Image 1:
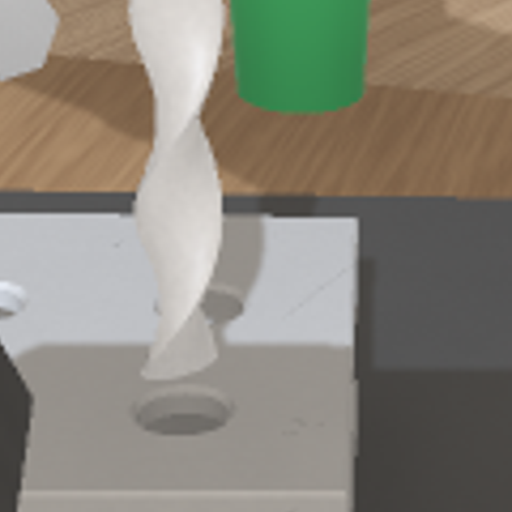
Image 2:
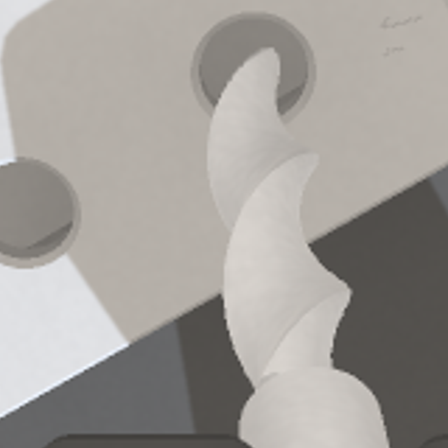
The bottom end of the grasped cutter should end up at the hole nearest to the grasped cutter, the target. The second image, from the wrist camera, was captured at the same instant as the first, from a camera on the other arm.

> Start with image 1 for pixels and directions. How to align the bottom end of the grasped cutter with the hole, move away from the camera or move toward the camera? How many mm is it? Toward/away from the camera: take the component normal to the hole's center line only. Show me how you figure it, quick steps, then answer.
Image 1: leading end at [179, 364], hole at [183, 409]
Image 2: leading end at [250, 93], hole at [253, 73]
Let g be the gap along the axis, d the offset away from image 1's camera, and s the offset to the right in image 1
s ≈ -0.1 mm
In image 1 it looks 3.4 mm out along the axis: 0.87 g + 0.49 d = 3.4
In image 2 it looks 1.2 mm out along the axis: 0.3 g - 0.74 d - 0.61 s = 1.2
Solving: g = 3.9 mm, d = 0.0 mm
Answer: 0.0 mm
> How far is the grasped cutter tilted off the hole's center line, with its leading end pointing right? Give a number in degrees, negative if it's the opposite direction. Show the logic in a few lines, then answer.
Leading end at [179, 364]
20 mm back along its center line: [177, 133]
If it were straight, that would be at [172, 119]
The difference has a component of 4.9 px right
At about 14.3 px/mm, that's 4.9 / 14.3 = 0.3 mm
Its tail end leans asin(0.3 / 20) = 1° that way, so its leading end points left
Answer: -1
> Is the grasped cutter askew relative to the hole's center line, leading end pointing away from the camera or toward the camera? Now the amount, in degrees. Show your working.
Leading end at [179, 364]
20 mm back along its center line: [177, 133]
If it were straight, that would be at [172, 119]
The difference has a component of 12.1 px toward the camera
At about 5.26 px/mm, that's 12.1 / 5.26 = 2.3 mm
Its tail end leans asin(2.3 / 20) = 7° that way, so its leading end points away from the camera
Answer: away, 7°
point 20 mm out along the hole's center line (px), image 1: [175, 169]
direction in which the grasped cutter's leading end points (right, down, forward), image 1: [-0.10, 0.85, 0.52]
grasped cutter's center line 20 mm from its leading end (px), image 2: [276, 239]
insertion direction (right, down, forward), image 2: [0.09, -0.47, 0.88]
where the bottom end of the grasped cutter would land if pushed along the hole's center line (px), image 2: [251, 74]
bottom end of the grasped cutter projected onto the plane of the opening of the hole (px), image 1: [181, 409]
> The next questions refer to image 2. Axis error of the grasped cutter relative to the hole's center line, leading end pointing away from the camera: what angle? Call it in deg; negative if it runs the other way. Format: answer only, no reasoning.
-4
